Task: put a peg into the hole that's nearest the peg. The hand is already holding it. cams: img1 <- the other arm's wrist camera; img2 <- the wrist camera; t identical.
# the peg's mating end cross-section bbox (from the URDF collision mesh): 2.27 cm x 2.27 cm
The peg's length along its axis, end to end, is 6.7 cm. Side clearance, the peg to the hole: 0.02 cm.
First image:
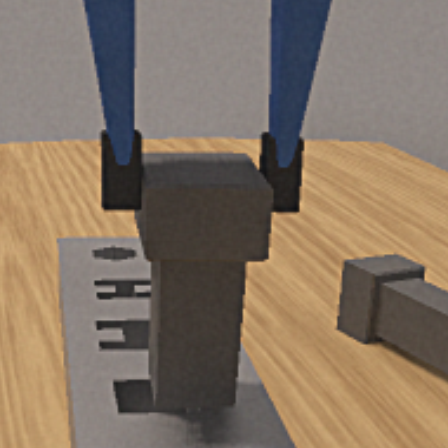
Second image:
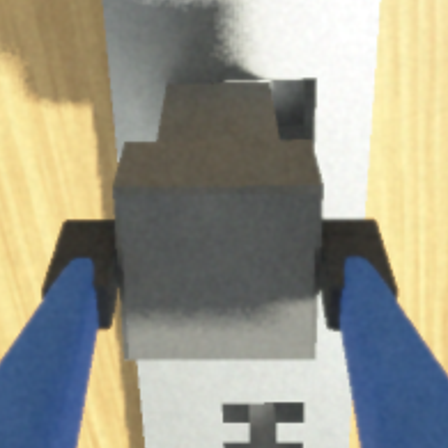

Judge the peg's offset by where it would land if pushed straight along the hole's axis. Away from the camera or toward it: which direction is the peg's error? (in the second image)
Toward the camera.
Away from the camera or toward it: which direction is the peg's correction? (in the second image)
Away from the camera.
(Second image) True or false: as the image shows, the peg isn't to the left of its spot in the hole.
False
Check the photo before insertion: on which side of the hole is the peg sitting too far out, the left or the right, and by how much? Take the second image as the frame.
The left, 10.2 mm
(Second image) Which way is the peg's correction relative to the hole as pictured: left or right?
Right
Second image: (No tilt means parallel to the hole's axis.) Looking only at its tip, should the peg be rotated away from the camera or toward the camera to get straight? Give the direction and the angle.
Toward the camera, 5°
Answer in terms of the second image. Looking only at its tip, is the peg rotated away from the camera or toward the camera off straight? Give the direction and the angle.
Away from the camera, 5°
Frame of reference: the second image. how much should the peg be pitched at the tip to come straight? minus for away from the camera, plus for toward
+5°
